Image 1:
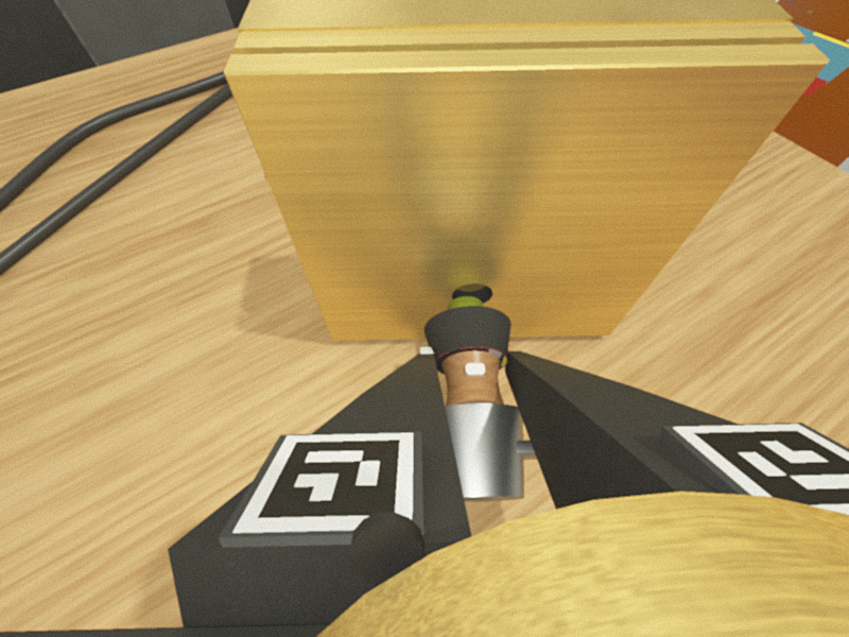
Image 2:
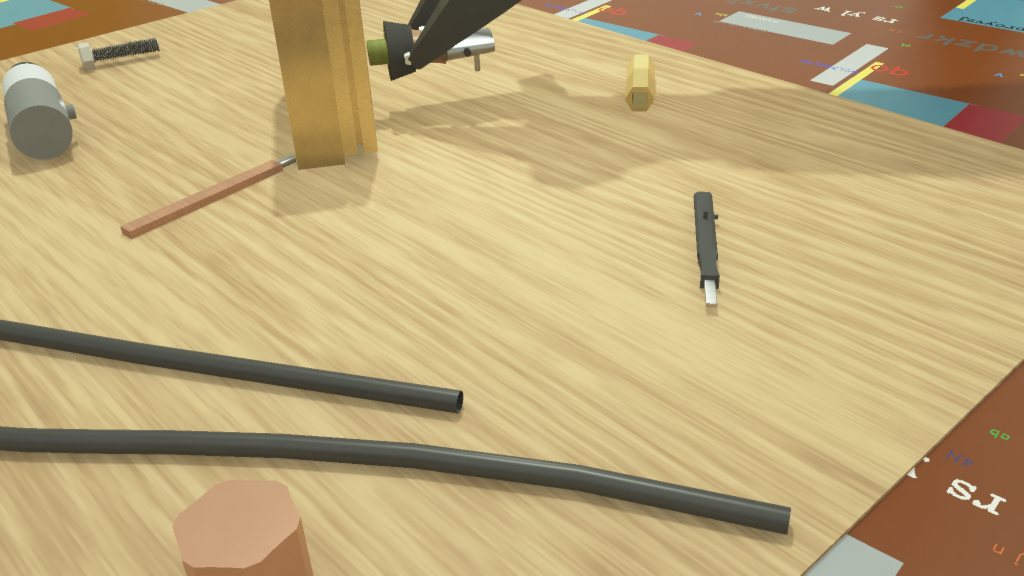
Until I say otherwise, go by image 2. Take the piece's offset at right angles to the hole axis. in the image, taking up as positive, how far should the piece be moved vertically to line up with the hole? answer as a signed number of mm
+2.8 mm
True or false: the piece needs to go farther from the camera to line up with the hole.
True
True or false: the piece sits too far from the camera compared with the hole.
False
